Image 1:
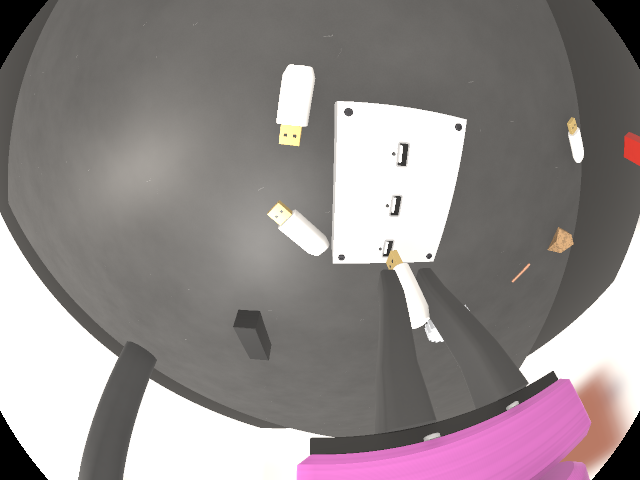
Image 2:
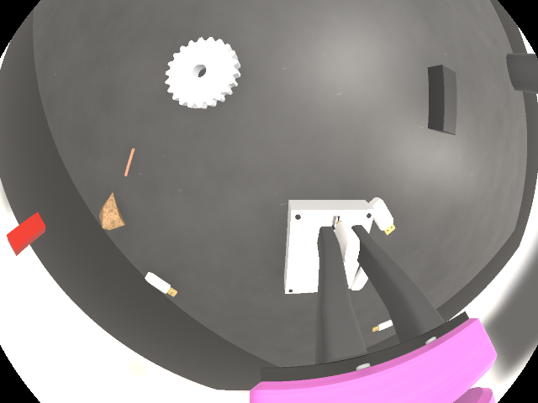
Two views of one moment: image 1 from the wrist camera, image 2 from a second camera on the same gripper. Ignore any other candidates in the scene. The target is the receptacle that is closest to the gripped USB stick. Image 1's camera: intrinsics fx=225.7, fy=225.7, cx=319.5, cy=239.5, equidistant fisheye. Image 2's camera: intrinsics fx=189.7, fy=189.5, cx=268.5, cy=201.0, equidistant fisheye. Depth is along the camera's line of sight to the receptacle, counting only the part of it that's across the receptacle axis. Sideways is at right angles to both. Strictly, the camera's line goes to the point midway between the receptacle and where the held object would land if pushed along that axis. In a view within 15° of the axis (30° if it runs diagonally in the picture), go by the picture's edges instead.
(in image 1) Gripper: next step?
Swing the gripped USB stick's rear end 3° left and 17° to the near side, pivoting on its leading end. Then slide it straight in.
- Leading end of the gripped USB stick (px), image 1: x=391, y=256
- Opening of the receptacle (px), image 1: x=388, y=248
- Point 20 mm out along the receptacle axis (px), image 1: x=396, y=268
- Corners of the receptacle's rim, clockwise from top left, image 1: x=385, y=240, x=393, y=240, x=389, y=256, x=382, y=256
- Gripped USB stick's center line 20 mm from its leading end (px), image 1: x=403, y=282
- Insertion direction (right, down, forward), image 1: [0.00, -0.55, 0.84]
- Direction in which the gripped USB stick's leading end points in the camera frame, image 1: [-0.18, -0.71, 0.68]
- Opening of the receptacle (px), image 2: x=335, y=222
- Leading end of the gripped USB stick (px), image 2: x=338, y=227
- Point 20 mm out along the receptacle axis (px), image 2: x=343, y=236
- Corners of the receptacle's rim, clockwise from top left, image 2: x=333, y=216, x=339, y=216, x=337, y=229, x=331, y=229
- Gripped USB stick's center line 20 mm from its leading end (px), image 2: x=343, y=236
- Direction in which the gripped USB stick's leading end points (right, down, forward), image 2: [0.18, -0.17, 0.97]
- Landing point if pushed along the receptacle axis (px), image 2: x=335, y=222
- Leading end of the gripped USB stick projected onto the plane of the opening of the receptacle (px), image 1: x=388, y=248
